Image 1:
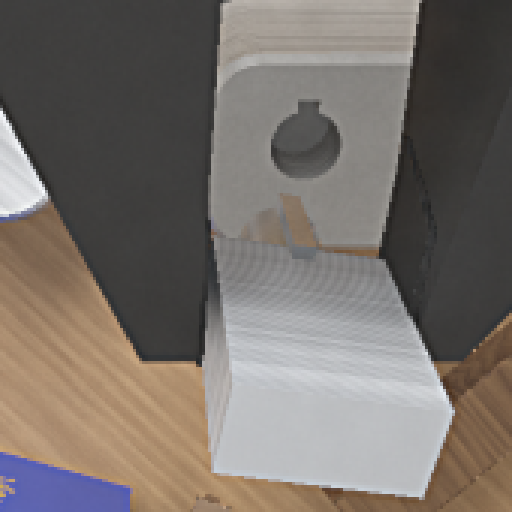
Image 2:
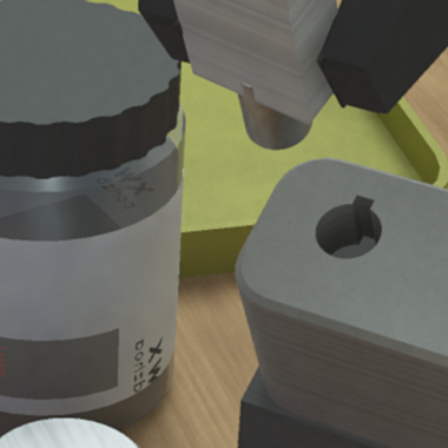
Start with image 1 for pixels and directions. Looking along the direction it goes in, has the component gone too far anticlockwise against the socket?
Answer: No
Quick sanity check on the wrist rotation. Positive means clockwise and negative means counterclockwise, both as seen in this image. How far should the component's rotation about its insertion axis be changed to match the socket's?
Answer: -9°
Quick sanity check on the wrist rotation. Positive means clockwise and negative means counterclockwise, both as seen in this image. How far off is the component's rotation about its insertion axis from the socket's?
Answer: 9°
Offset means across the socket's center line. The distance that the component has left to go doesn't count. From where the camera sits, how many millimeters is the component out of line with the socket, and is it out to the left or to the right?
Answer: 6.8 mm, to the left
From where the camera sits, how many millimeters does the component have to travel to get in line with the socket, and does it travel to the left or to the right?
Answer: 6.8 mm, to the right
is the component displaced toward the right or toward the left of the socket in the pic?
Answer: toward the left
